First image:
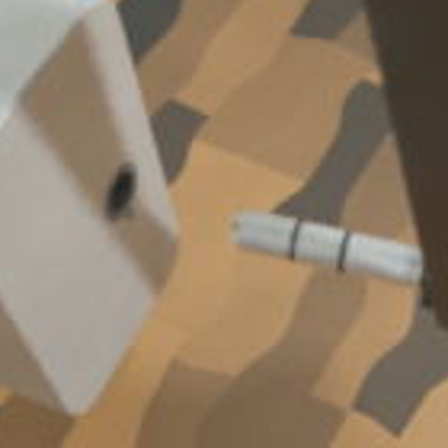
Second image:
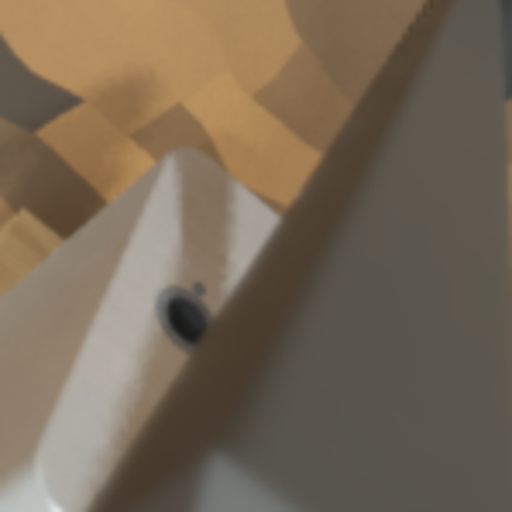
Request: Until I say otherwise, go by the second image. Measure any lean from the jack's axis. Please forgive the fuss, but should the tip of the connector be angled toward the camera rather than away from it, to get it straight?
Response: Yes
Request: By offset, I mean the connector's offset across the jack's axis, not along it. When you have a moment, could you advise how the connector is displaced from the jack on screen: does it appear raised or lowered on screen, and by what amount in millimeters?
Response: Lowered, 2.0 mm
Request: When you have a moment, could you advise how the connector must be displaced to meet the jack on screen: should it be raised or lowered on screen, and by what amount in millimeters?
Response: Raised, 2.0 mm
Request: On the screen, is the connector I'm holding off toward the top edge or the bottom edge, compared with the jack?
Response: bottom
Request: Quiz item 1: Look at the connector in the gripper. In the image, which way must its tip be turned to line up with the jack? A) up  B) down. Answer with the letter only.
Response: A
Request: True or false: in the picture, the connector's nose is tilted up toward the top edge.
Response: False
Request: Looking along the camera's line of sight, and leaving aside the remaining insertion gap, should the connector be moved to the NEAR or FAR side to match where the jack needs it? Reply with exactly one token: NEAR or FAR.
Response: FAR
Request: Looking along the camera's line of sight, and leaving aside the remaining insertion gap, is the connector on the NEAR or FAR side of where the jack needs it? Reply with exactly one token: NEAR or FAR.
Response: NEAR
